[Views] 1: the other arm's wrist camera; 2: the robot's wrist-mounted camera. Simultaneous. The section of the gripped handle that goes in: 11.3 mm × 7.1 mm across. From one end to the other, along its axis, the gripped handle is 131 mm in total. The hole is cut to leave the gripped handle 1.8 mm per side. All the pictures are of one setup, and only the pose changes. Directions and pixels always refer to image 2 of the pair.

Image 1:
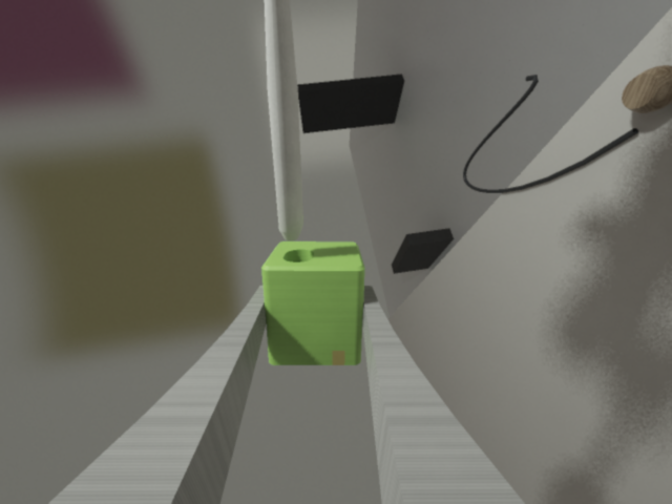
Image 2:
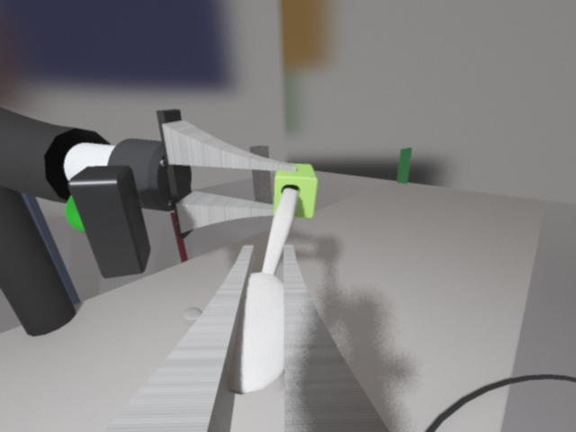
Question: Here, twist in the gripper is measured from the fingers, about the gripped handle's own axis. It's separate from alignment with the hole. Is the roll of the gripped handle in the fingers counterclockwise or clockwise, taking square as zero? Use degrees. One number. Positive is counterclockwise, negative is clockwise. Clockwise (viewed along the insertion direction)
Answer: -12

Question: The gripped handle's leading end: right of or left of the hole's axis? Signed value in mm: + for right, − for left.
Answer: 0

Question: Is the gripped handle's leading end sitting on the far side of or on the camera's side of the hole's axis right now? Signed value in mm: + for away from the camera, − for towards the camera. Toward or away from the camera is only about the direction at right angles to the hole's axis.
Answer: -2

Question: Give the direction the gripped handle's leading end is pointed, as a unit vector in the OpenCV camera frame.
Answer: [0.11, -0.45, 0.88]

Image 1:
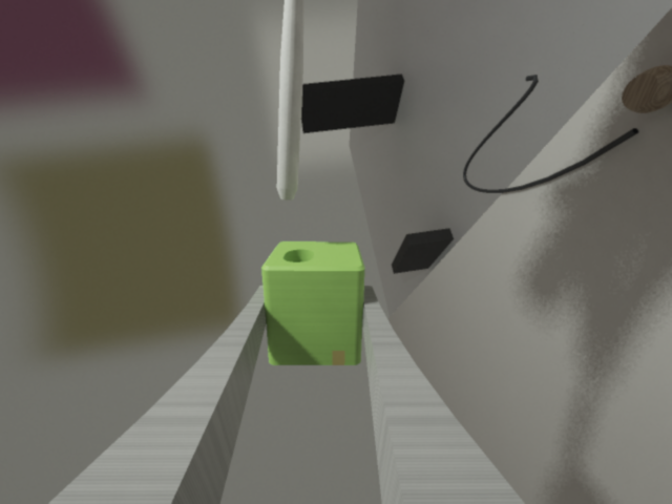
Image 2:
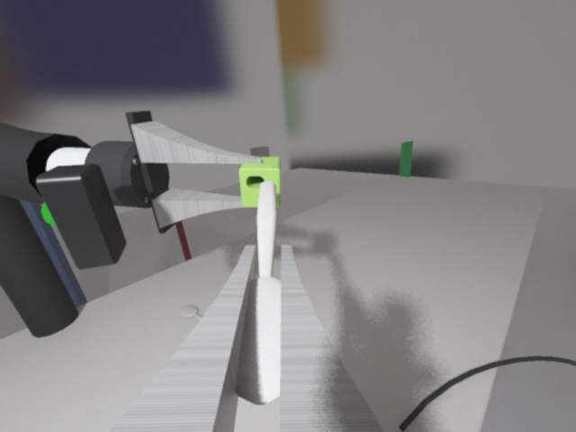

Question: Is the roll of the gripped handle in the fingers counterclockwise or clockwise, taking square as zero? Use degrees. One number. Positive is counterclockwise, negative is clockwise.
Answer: 0

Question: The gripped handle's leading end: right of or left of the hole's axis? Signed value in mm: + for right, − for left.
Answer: 10

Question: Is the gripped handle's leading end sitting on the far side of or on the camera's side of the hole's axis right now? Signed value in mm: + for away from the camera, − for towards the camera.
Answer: -8

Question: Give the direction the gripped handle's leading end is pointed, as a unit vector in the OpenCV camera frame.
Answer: [-0.06, -0.53, 0.85]

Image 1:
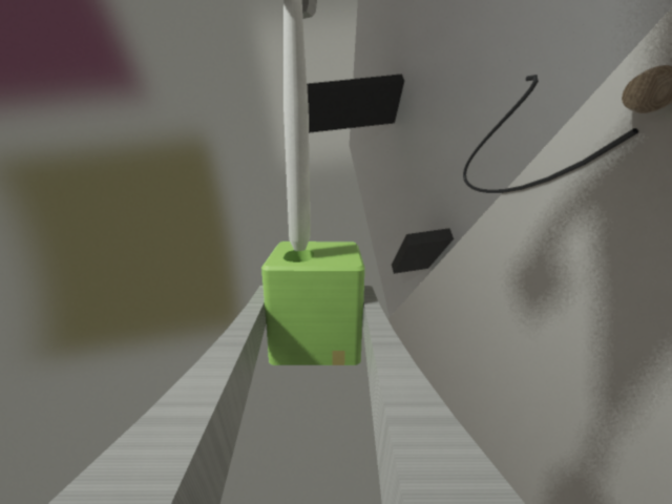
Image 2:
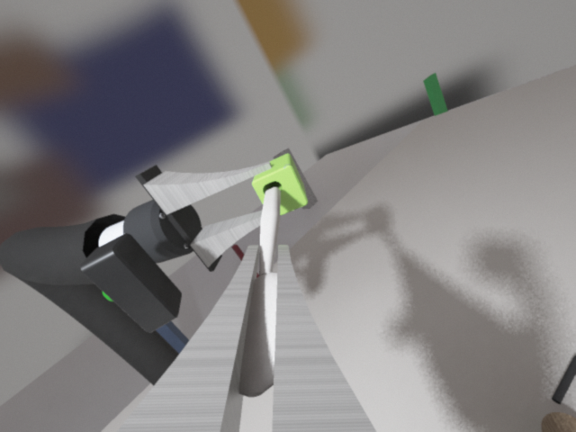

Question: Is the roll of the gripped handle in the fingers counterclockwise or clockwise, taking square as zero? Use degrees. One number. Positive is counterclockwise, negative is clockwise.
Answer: 25

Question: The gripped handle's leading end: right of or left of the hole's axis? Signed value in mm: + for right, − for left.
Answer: 0

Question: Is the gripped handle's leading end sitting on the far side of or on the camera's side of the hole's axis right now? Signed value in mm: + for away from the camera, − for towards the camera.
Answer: 0

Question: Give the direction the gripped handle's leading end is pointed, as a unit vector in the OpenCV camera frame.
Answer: [-0.02, -0.46, 0.89]

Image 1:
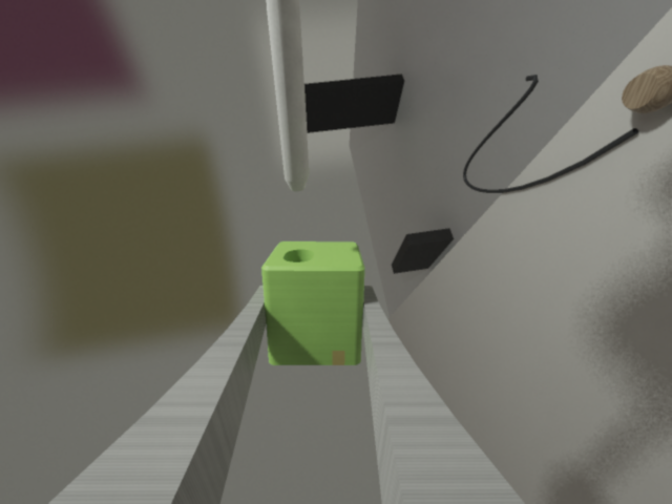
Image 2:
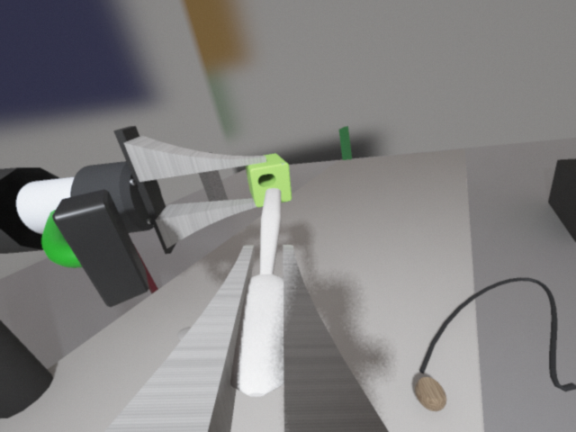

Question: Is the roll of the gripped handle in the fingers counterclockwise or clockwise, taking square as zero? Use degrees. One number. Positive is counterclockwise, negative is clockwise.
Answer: 0

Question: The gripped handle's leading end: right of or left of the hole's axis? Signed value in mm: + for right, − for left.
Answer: 0

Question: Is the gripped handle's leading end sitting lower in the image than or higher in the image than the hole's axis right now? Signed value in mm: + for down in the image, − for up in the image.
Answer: 1

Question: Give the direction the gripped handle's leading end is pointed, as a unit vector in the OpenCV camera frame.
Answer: [-0.02, -0.46, 0.89]

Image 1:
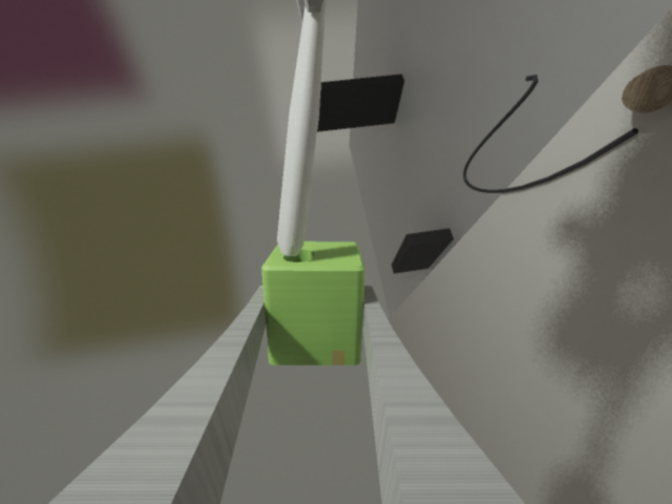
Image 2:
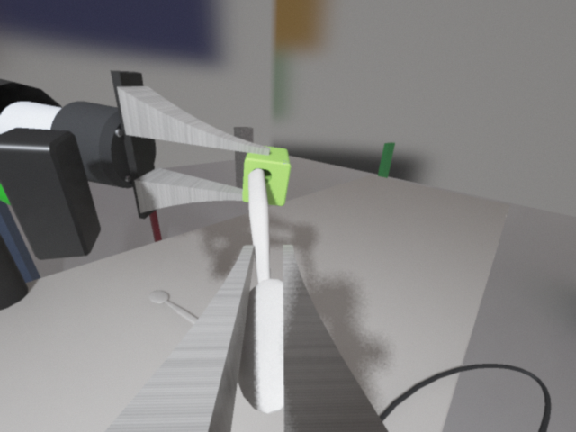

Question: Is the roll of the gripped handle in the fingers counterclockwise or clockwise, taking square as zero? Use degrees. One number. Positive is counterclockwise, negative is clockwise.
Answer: 28

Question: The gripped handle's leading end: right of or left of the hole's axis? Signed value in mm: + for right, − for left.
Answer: -4

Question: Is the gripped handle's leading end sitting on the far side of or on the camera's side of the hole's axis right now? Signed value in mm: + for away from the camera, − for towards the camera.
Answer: -3

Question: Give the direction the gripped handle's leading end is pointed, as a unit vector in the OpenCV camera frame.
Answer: [-0.14, -0.63, 0.77]

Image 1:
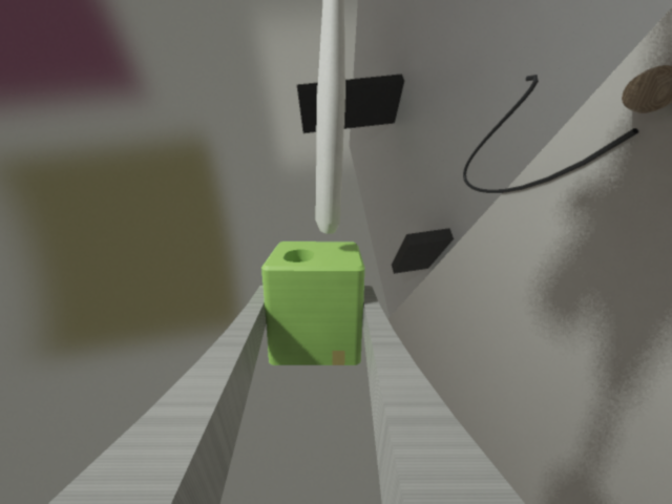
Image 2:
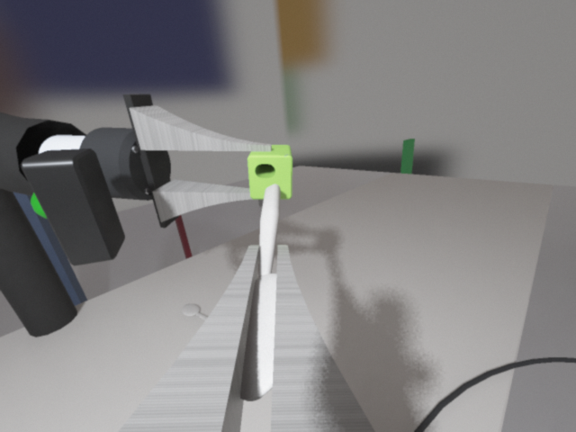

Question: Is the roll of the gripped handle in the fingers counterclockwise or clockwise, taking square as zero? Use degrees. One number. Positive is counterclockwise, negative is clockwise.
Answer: 28

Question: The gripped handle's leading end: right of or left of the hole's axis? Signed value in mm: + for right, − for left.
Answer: 7

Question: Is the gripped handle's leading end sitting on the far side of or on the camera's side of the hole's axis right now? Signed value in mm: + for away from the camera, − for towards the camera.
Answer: 9

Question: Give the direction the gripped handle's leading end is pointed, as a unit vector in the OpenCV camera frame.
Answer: [-0.02, -0.49, 0.87]
